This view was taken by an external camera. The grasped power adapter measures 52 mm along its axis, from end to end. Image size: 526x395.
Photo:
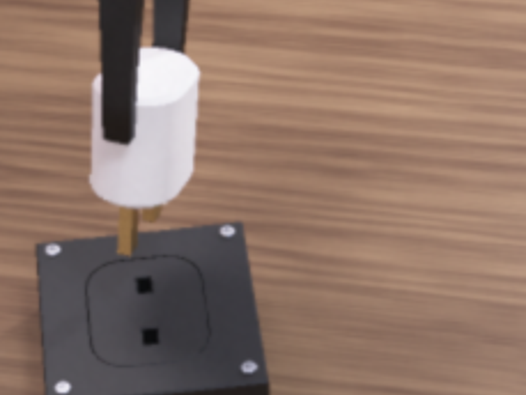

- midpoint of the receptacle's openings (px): (146,309)
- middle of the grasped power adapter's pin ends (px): (139,234)
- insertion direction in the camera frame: [0.03, 0.60, 0.80]
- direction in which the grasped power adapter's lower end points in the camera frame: [-0.08, 0.78, 0.62]
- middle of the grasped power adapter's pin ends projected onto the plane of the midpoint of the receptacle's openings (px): (145,286)
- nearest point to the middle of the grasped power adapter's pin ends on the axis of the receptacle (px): (140,258)
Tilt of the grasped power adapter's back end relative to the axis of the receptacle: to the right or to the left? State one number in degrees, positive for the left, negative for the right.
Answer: -8
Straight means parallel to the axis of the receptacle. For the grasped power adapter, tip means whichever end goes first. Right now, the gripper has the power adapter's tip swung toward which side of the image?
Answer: Left
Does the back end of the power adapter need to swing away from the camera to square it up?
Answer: No
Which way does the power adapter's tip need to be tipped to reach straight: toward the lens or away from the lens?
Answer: Away from the lens, by 14°.
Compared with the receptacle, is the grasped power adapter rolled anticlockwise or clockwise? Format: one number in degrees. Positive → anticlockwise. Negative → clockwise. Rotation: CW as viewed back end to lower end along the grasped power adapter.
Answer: -24
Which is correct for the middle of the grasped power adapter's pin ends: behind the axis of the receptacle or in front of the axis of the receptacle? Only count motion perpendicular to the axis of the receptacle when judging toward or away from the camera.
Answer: behind
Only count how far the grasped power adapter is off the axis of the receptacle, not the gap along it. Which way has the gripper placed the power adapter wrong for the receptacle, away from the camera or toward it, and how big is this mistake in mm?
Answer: Away from the camera, 10 mm.
